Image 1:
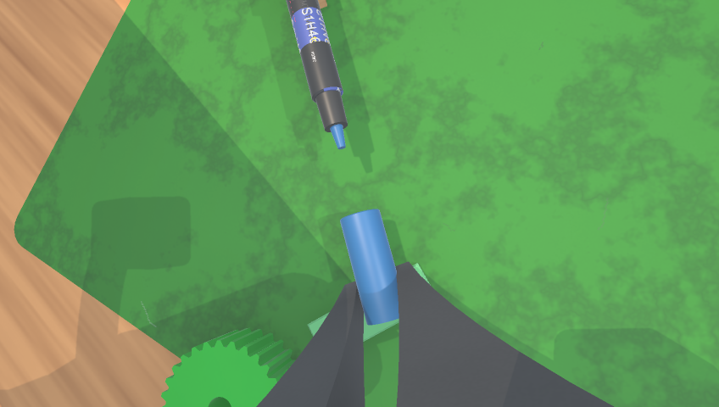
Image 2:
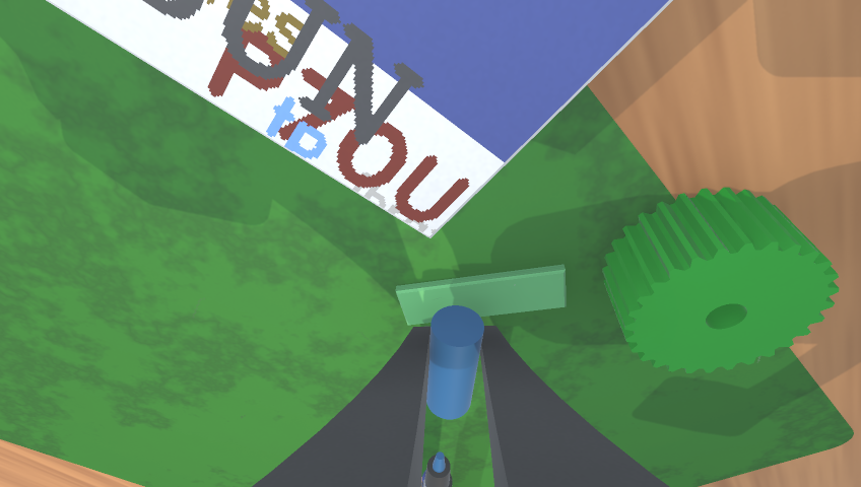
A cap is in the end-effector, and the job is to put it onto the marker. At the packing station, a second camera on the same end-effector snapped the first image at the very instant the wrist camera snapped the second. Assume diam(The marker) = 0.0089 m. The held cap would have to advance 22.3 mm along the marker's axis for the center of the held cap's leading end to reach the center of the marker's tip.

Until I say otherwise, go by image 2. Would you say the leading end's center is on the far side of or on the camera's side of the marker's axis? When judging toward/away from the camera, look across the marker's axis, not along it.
Far side
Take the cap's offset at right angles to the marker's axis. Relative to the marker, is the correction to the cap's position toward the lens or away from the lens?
Toward the lens
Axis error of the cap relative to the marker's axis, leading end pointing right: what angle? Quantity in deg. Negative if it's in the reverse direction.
0
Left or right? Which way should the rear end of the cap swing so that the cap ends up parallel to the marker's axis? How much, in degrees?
0°
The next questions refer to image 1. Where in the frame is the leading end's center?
[359, 214]
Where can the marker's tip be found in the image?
[341, 147]
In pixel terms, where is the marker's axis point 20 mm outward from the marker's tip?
[357, 204]
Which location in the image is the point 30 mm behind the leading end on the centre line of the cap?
[382, 301]
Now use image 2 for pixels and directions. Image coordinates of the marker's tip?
[440, 455]
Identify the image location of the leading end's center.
[448, 399]
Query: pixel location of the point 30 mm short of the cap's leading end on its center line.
[455, 338]
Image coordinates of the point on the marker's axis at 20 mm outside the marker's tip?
[443, 425]
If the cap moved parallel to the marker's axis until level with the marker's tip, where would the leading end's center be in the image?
[444, 434]
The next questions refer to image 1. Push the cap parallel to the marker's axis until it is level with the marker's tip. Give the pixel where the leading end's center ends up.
[343, 154]
